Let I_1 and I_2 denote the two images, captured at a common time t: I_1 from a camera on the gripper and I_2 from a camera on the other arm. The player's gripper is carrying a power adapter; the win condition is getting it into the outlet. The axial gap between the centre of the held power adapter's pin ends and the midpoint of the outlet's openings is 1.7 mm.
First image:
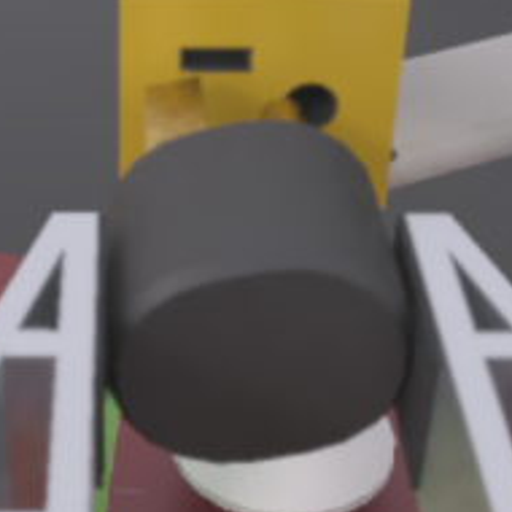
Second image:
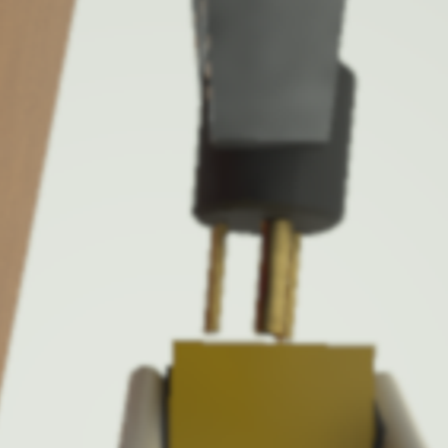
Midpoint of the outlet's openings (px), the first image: (258, 106)
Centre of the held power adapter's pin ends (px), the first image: (228, 123)
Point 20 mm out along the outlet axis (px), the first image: (273, 215)
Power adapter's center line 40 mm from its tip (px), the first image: (259, 357)
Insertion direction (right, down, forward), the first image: [-0.01, -0.51, 0.86]
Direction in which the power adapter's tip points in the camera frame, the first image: [-0.01, -0.46, 0.89]
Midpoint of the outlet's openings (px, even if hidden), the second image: (264, 346)
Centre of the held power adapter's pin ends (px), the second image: (256, 336)
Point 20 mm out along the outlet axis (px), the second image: (269, 219)
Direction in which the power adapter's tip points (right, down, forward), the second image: [-0.08, 0.99, 0.07]
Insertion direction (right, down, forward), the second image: [-0.03, 1.00, 0.06]
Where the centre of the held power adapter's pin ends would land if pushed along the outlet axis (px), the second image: (255, 347)
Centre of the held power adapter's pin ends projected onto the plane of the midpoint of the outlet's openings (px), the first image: (228, 115)

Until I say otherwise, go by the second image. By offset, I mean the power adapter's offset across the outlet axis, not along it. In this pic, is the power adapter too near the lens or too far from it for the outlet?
Too far

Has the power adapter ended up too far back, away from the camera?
Yes

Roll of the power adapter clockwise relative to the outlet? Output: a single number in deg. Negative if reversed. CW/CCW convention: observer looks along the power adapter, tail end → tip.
-13

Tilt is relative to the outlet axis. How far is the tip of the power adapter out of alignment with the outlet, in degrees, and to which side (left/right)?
3 degrees, left

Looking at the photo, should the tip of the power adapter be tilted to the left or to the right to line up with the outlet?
To the right.

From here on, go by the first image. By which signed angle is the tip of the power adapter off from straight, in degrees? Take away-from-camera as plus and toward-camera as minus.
+3°

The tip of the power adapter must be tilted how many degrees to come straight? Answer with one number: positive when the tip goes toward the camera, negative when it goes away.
+3°
